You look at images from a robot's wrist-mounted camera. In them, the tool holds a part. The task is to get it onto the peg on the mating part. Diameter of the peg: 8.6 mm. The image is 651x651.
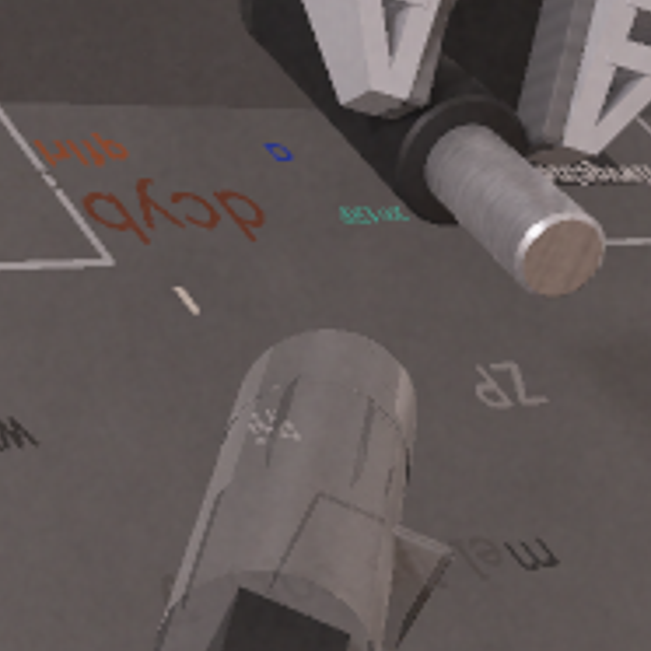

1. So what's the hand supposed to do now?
Swing the part's back end 20 degrees to the right, pivoting on its leading end. Move the part 21.8 mm to the right and 13.5 mm toward the top of the picture. Then slide it straight on.
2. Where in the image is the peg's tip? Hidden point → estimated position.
(562, 258)
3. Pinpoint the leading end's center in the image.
(326, 411)
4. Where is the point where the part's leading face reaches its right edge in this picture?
(416, 423)
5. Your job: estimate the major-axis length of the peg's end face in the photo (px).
86
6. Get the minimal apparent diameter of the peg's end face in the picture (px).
67
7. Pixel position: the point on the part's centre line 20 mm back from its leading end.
(302, 506)
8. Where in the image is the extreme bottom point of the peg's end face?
(553, 295)
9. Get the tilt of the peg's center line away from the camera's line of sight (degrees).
31
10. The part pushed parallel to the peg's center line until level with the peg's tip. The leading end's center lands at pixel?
(316, 395)
